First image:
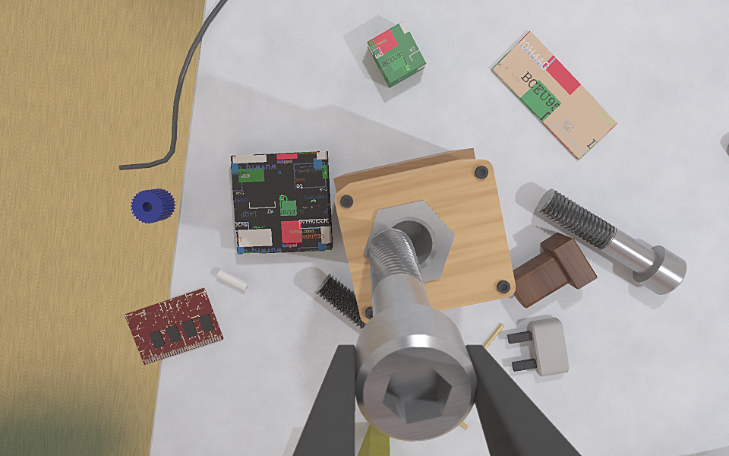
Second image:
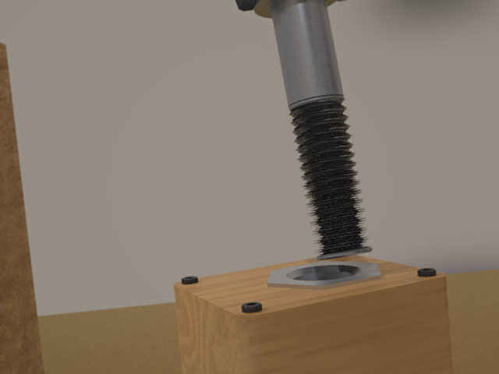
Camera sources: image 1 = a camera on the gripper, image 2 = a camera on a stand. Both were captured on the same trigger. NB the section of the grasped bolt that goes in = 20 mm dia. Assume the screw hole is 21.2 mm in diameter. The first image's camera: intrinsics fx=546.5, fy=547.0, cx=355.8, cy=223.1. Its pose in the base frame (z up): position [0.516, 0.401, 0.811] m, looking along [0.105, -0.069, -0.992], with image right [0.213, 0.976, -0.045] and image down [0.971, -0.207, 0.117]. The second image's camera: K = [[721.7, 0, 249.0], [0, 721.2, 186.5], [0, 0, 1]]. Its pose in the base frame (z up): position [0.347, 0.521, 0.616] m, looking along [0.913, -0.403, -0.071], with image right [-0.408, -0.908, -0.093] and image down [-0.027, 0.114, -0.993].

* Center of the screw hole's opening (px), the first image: [409, 244]
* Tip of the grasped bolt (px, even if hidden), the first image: [390, 248]
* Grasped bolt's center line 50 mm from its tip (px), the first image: [399, 296]
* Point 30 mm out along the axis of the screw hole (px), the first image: [412, 256]
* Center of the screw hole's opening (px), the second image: [323, 272]
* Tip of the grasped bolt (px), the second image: [344, 256]
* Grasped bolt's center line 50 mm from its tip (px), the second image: [317, 111]
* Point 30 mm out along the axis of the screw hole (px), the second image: [315, 182]
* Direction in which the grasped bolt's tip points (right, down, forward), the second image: [0.17, 0.98, -0.09]
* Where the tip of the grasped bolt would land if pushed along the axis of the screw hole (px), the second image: [345, 268]
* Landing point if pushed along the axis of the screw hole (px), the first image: [390, 247]

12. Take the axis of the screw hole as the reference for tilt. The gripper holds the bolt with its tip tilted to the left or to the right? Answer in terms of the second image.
The tip is tilted to the right.

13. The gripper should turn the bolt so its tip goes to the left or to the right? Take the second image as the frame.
So the tip goes to the left.

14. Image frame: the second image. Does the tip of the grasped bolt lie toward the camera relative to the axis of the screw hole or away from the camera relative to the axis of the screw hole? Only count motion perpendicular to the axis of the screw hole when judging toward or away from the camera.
Away

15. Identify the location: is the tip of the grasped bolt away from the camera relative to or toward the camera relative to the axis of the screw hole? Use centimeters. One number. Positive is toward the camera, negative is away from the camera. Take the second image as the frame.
-0.37

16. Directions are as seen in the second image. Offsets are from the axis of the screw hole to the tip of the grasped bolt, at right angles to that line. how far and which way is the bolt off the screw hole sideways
7.5 mm right

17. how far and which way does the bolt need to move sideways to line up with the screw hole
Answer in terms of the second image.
7.5 mm left

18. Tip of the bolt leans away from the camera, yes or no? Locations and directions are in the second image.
No

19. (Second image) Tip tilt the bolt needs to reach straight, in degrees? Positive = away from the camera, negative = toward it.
+9°

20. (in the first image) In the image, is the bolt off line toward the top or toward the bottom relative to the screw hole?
Toward the bottom
